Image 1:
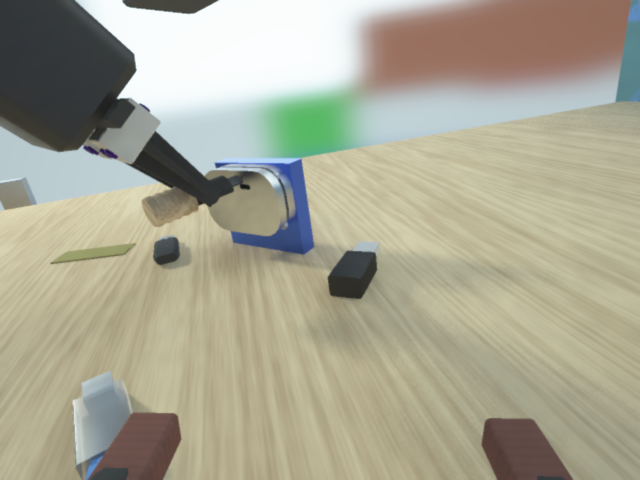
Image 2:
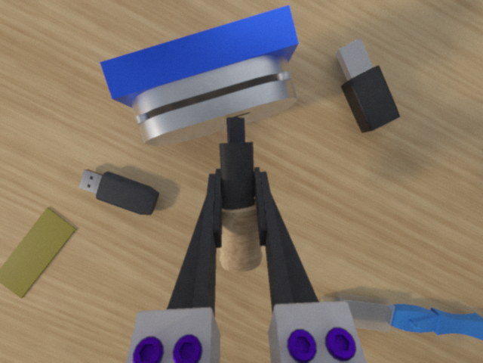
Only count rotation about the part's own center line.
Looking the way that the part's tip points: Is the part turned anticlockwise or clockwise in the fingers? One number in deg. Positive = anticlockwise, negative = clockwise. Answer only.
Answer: -31
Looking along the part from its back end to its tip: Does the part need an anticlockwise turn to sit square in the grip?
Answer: yes
